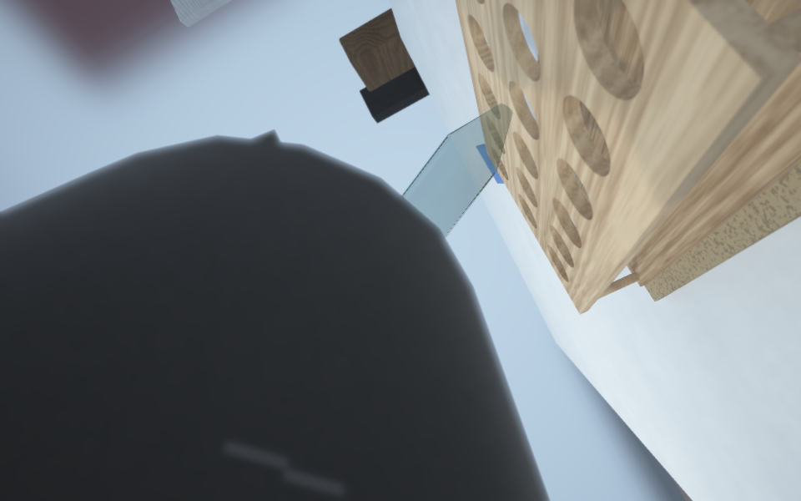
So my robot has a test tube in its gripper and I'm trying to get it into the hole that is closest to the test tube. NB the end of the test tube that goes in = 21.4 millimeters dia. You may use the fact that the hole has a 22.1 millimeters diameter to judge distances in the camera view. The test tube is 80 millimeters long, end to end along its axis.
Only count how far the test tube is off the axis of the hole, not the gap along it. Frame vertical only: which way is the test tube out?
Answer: Toward the top
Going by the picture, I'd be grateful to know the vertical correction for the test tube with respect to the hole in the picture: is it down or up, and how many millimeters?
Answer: Down, 3.5 mm
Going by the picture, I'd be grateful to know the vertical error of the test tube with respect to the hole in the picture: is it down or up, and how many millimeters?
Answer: Up, 3.5 mm
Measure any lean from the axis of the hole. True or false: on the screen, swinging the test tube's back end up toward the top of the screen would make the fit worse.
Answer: False
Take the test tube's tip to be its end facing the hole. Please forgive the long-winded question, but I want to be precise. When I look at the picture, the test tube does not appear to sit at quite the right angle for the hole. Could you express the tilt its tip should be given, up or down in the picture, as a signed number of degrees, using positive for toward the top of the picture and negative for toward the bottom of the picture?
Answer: -25°
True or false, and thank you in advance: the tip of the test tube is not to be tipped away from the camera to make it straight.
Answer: True
